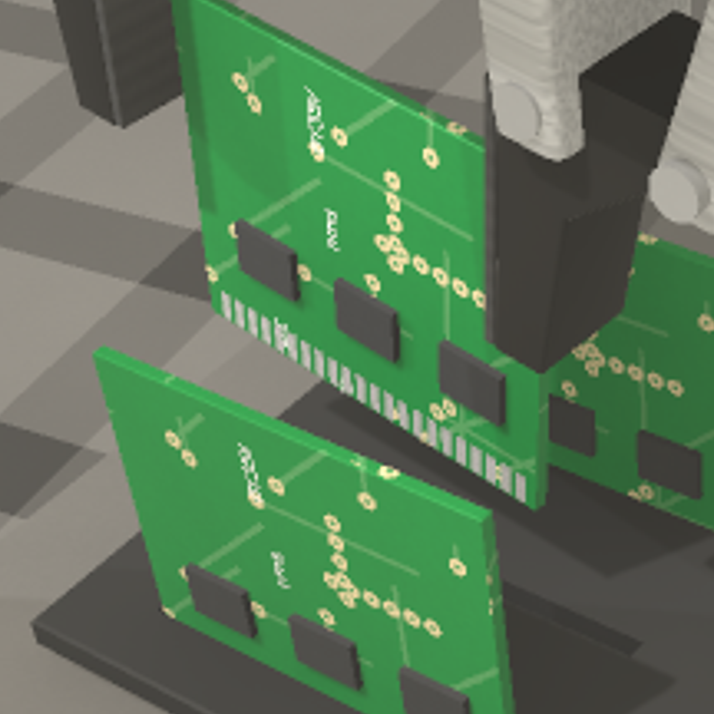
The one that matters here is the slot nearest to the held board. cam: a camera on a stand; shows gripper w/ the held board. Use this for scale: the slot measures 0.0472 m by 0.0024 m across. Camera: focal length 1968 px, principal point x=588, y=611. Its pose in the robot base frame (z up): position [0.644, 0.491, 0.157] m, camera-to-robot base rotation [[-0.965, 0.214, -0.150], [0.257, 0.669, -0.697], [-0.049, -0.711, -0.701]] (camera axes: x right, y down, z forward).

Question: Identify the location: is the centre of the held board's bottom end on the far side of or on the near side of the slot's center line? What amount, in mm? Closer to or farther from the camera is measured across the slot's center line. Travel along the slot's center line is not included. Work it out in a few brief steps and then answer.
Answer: Lower end at x=372, y=403, slot at x=456, y=568
Gap along the axis ≈ 17.3 mm
Pushed straight in, it lands at x=392, y=525
Its miss has a component of 51.7 px to the far side
Scale that way ≈ 6.07 px/mm
Offset = 51.7 / 6.07 = 8.5 mm
So: 8.5 mm to the far side
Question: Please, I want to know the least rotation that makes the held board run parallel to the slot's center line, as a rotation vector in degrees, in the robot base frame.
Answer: [6, 4, 0]
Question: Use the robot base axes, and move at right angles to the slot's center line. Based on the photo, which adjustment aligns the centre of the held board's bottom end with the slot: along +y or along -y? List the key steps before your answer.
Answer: Move right ≈ 6.3 mm, along [-0.99, 0.10, 0.00]
Move to the far side ≈ -8.5 mm, along [-0.10, -0.99, 0.00]
y: 6.3 × 0.1 + -8.5 × -0.99 = 9.0 mm
So: +y
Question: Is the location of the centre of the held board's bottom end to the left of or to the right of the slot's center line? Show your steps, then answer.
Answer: Lower end at x=372, y=403, slot at x=456, y=568
Gap along the axis ≈ 17.3 mm
Pushed straight in, it lands at x=392, y=525
Its miss has a component of 57.4 px left
Scale that way ≈ 9.07 px/mm
Offset = 57.4 / 9.07 = 6.3 mm
So: left
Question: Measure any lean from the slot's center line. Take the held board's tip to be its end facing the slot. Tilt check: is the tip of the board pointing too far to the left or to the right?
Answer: left
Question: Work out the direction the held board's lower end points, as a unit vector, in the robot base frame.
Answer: [0.07, -0.10, -0.99]
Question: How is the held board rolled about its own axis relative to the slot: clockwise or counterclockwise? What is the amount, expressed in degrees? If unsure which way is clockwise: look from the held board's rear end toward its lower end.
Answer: 5° clockwise
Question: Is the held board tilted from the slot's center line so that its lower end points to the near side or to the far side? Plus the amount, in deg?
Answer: 5° to the far side
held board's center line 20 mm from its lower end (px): x=363, y=254
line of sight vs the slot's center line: 47°
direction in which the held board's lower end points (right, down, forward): [-0.04, 0.66, 0.75]
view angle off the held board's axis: 47°
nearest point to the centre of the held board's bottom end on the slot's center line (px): x=440, y=446
